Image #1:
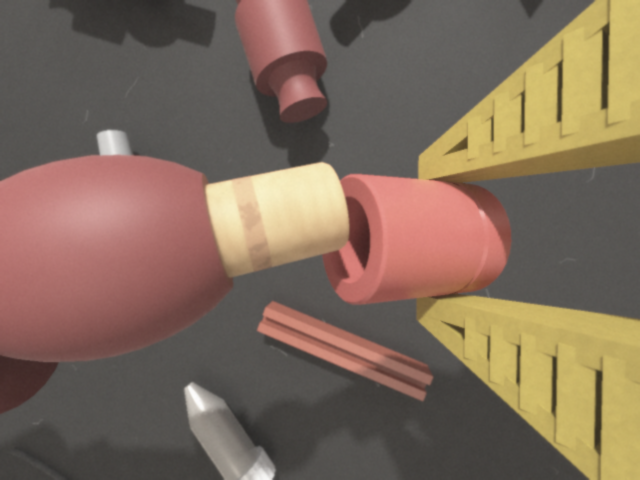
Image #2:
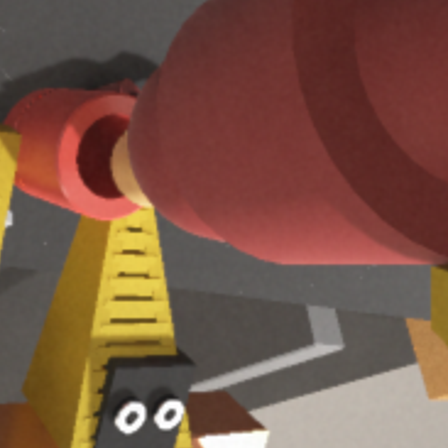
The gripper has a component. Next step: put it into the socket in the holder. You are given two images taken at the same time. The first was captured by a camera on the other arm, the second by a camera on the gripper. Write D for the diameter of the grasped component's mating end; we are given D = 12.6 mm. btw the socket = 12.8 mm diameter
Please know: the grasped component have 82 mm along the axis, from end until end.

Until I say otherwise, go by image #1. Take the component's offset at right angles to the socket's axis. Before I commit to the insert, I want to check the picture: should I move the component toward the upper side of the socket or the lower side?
Move it toward the lower side in the picture.
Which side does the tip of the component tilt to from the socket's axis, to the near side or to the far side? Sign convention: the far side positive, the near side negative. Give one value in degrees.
-12
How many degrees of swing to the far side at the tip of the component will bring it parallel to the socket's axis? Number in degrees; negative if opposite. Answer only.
12
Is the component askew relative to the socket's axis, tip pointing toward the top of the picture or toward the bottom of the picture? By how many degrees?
13 degrees up
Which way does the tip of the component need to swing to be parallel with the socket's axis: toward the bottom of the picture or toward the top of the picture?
Down
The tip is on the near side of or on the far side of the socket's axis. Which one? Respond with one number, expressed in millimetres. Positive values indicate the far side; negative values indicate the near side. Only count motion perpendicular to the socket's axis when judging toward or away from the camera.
-0.3
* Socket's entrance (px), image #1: (346, 239)
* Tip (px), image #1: (333, 206)
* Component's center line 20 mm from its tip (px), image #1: (190, 238)
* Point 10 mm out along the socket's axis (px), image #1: (282, 240)
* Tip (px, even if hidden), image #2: (150, 165)
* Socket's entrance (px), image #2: (114, 156)
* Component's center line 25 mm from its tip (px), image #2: (219, 141)
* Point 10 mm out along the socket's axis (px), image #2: (149, 164)
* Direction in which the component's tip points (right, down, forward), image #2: [-0.36, 0.25, 0.90]
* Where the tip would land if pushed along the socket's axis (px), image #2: (141, 163)
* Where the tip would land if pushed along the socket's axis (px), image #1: (348, 206)
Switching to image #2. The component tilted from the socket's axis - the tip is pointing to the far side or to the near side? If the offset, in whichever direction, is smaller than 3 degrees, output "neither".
Far side
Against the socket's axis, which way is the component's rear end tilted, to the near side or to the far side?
Near side
